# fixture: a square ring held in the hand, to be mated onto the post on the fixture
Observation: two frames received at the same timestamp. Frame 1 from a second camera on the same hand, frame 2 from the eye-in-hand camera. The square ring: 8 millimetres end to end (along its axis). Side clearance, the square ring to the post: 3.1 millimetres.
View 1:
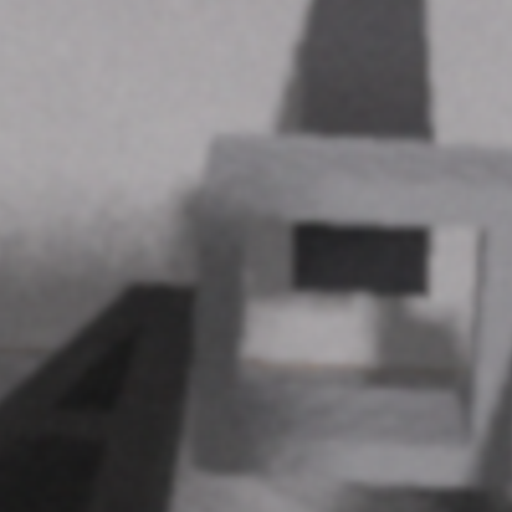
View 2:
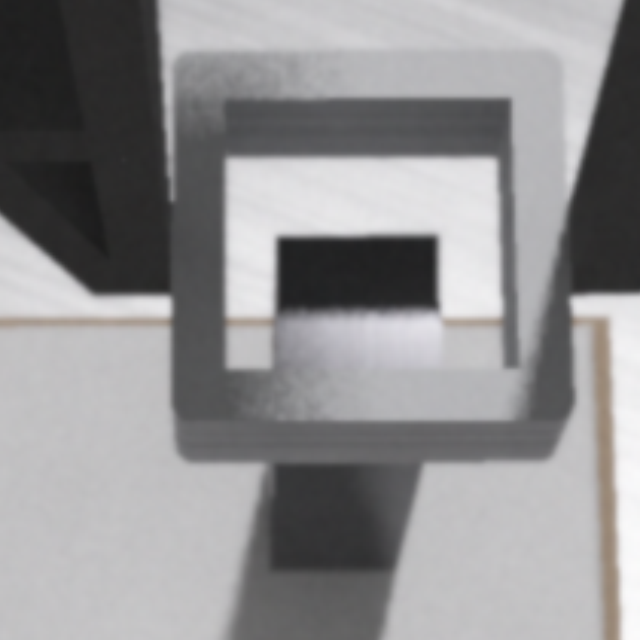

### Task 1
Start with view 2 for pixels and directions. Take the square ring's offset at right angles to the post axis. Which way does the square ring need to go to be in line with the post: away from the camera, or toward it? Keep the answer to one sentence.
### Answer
It needs to go away from the camera.
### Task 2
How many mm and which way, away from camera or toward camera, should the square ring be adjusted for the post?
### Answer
1.1 mm away from the camera.
